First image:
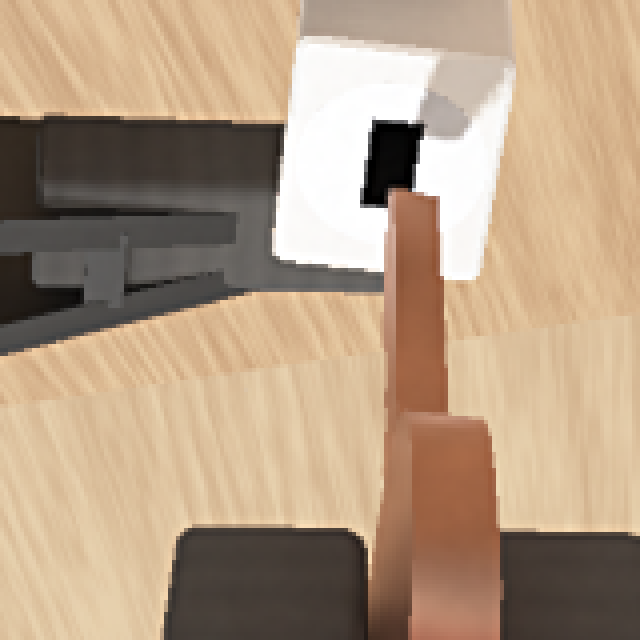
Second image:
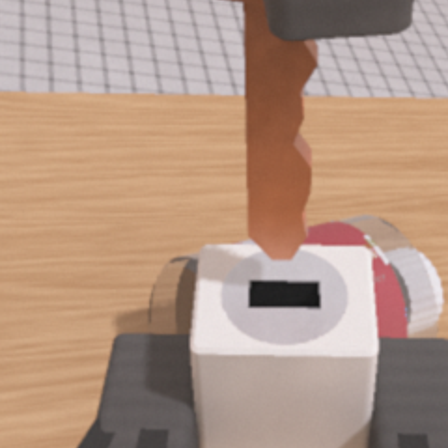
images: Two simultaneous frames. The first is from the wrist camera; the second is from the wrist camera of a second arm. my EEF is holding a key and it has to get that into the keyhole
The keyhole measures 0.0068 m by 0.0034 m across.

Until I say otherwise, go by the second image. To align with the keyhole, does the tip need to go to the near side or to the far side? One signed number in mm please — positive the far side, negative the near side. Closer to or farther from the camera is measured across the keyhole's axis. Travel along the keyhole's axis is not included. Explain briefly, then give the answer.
The second image: tip at (281, 250), keyhole at (284, 294)
The first image: tip at (409, 205), keyhole at (391, 165)
Let g be the gap along the axis, d the offset away from the second image's camera, and s the offset to the right in the second image
s ≈ -0.3 mm
In the second image it looks 4.0 mm out along the axis: 0.66 g + 0.75 d = 4.0
In the first image it looks 1.2 mm across the axis (right is positive): 1.0 d - 0.1 s = 1.2
Solving: g = 4.7 mm, d = 1.2 mm
Final answer: -1.2
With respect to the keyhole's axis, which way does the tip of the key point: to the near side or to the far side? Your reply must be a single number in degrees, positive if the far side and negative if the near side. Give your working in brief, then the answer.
If it were straight, the key would be seen about 44° from end-on
It's seen about 45° from end-on
Its tail end leans 45 - 44 = 1° to the far side, so its tip points to the near side
Final answer: -1
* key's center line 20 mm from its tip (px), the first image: (414, 417)
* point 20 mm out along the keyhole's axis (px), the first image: (385, 362)
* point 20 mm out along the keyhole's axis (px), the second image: (286, 130)
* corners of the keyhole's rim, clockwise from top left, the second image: (249, 280), (320, 281), (320, 309), (247, 307)
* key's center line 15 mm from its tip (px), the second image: (282, 121)
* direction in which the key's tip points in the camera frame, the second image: [0.01, 0.80, 0.60]
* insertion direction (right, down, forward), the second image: [0.01, 0.79, 0.62]
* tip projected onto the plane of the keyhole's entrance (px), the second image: (281, 285)
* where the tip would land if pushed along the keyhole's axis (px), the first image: (410, 163)
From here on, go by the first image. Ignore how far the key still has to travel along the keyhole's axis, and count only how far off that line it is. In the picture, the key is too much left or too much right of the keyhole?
Too much right
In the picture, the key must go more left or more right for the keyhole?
More left
